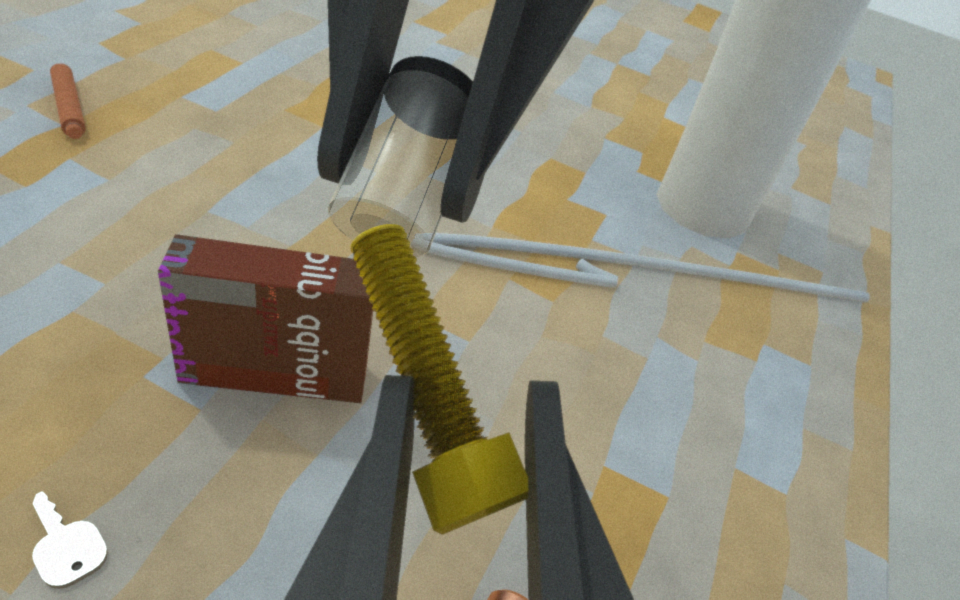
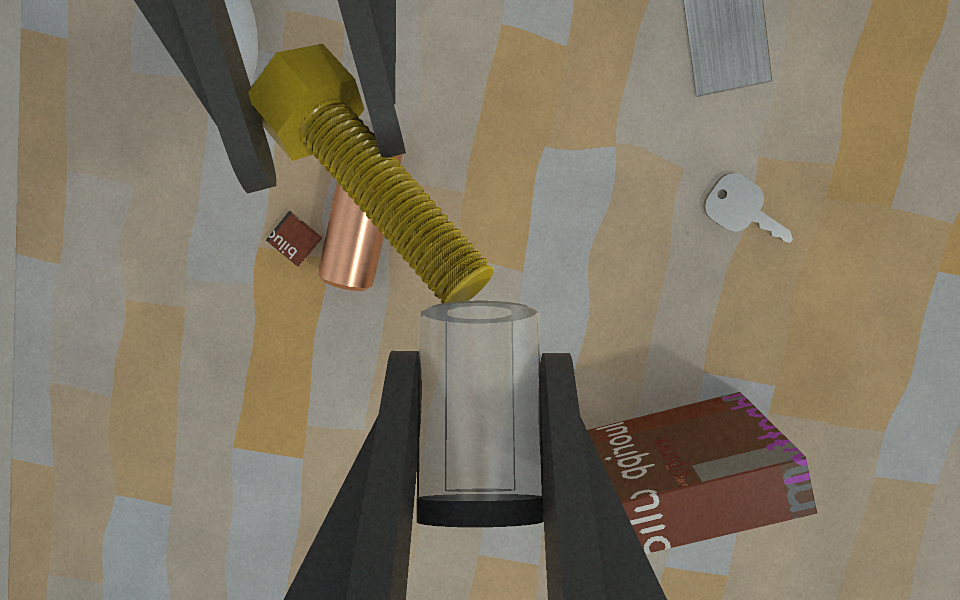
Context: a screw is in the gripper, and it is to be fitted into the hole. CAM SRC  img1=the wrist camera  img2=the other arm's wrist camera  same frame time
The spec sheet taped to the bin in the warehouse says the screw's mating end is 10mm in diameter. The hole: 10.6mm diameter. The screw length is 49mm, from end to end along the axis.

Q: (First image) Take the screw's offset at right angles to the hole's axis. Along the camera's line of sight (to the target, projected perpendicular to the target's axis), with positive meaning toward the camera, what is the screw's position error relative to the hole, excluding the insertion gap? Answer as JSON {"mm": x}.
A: {"mm": 3.7}
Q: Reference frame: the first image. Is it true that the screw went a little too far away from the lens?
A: No
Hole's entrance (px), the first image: (378, 230)
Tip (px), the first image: (377, 237)
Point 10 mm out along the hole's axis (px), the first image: (357, 280)
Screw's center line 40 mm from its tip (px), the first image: (463, 461)
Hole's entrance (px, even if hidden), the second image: (479, 312)
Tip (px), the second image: (471, 289)
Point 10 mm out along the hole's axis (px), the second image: (478, 252)
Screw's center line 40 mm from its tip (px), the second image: (318, 116)
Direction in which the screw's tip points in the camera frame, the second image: [0.64, 0.73, -0.23]
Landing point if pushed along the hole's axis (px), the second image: (471, 308)
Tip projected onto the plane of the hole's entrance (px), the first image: (383, 223)
